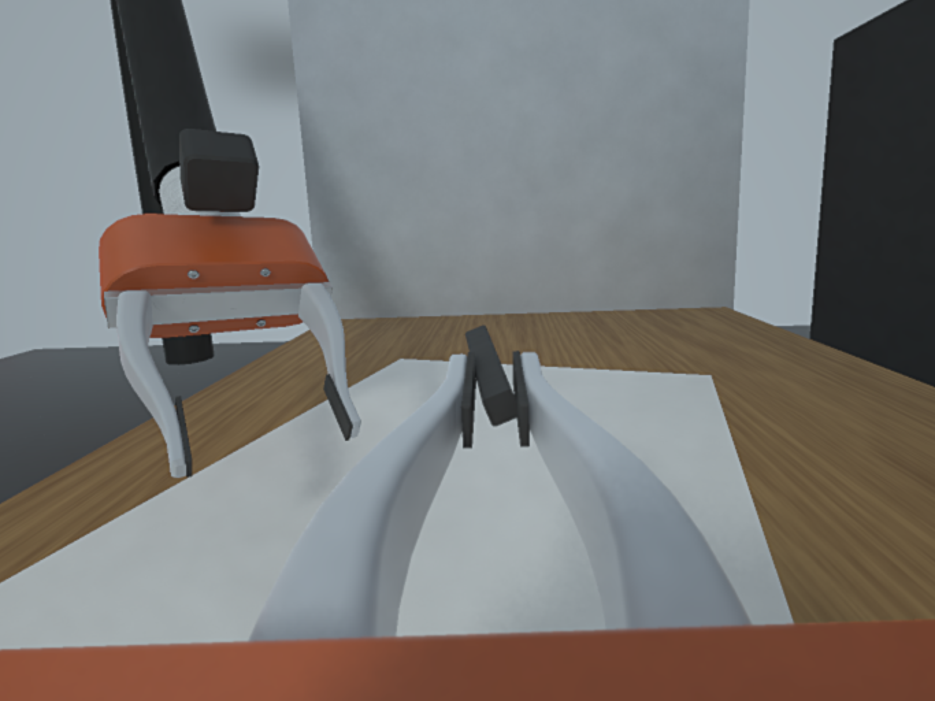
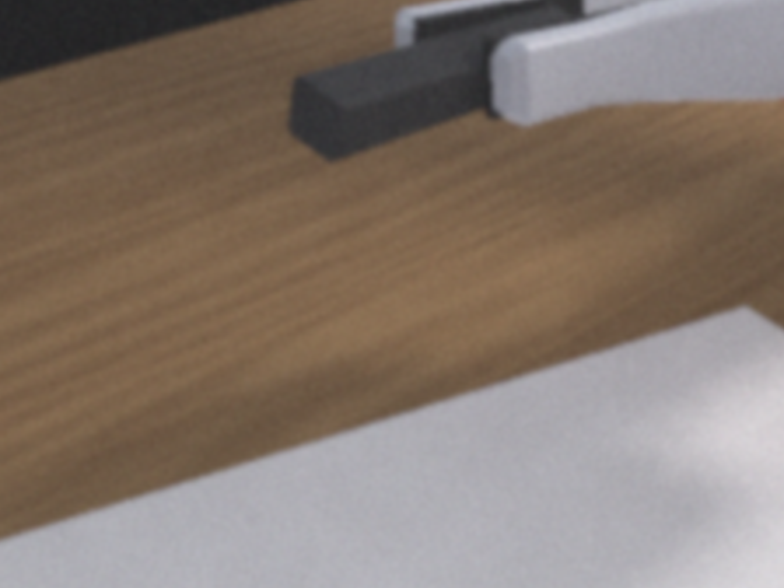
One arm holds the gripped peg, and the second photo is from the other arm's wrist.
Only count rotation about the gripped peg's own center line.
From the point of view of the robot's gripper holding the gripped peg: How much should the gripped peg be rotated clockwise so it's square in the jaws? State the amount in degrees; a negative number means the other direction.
+20
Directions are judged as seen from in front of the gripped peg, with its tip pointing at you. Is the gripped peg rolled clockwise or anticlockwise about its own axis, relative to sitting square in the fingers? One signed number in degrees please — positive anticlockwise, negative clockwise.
-20
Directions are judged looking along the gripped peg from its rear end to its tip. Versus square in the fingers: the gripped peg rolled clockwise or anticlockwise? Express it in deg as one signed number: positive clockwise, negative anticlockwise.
-20
